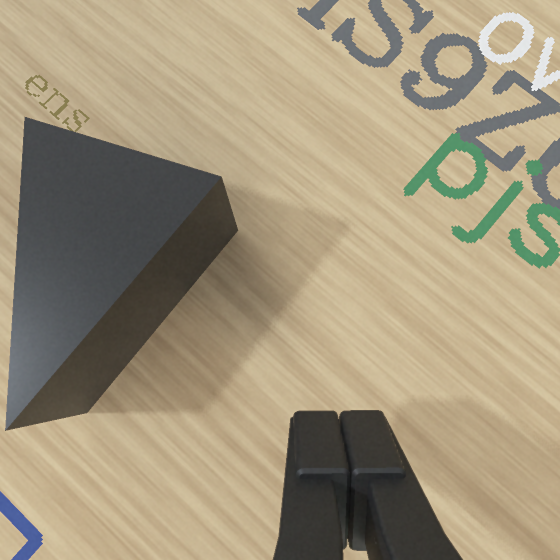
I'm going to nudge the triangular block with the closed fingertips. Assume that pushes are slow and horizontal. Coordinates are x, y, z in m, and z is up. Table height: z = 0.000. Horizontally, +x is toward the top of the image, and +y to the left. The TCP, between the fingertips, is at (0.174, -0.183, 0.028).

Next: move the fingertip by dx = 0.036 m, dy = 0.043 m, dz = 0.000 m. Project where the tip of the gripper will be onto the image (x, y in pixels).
(113, 254)

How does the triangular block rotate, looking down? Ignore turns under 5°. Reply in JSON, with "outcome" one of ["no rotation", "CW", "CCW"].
{"outcome": "no rotation"}
